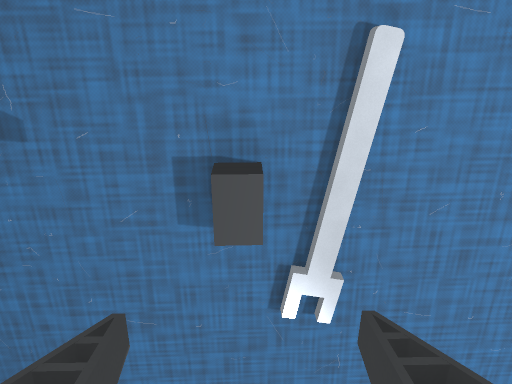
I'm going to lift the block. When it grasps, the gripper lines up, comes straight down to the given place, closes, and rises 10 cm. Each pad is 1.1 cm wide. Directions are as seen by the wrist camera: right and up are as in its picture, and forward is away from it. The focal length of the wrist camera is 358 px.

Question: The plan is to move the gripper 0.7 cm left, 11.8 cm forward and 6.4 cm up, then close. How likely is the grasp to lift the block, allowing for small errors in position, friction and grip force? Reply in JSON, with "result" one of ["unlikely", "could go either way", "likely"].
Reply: {"result": "unlikely"}
